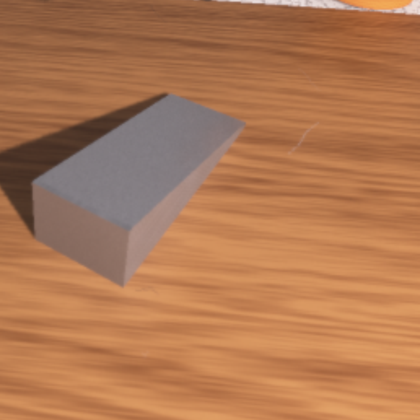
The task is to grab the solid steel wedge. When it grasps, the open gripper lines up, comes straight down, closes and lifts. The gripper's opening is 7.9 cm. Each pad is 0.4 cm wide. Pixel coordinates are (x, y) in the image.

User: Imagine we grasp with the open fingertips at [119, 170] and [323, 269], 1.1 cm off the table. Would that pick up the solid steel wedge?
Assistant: No.
